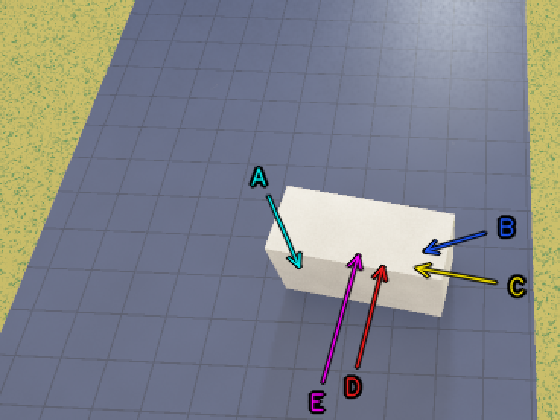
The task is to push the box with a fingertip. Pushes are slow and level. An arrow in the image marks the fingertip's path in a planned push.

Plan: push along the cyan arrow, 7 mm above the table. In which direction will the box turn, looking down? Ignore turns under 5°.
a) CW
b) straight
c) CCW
c
